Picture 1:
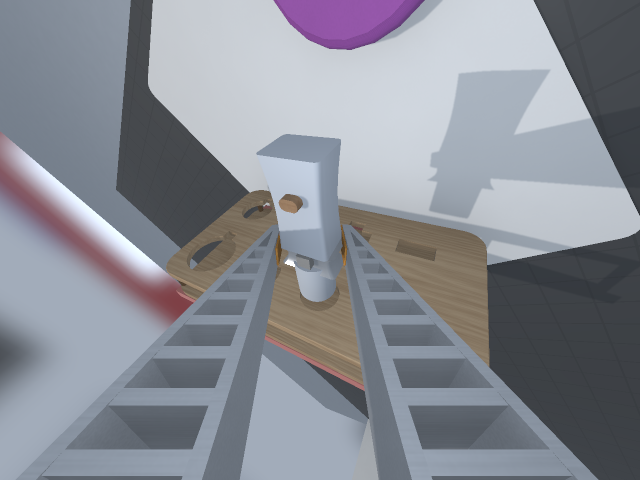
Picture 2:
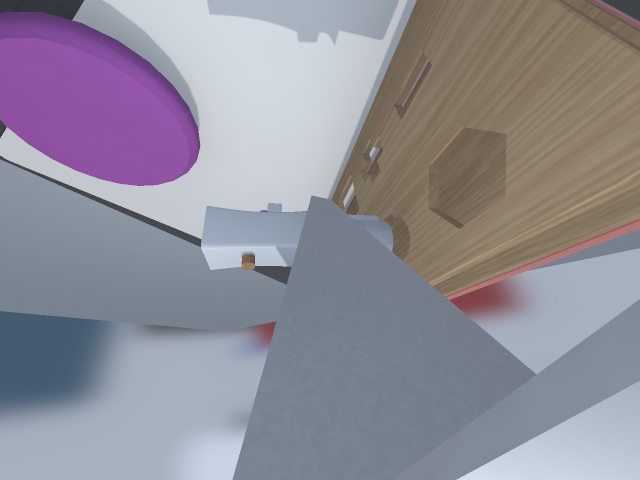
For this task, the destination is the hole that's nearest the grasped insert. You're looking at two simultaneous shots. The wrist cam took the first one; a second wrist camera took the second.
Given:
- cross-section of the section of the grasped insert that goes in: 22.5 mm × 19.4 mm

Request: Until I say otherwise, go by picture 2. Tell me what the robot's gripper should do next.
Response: It's lined up and straight, so guide it straight in.
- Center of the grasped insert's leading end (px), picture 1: [317, 286]
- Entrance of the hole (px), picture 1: [319, 293]
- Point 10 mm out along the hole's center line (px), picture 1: [317, 282]
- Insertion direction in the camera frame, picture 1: [0.10, 0.73, 0.67]
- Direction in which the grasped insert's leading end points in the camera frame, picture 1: [0.09, 0.73, 0.68]
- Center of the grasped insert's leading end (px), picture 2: [382, 241]
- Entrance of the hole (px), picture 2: [395, 240]
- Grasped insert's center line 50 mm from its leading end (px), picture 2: [274, 240]
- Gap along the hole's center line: 7.2 mm
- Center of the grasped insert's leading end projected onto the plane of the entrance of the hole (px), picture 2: [395, 241]
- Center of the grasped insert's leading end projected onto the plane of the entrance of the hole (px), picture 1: [319, 294]
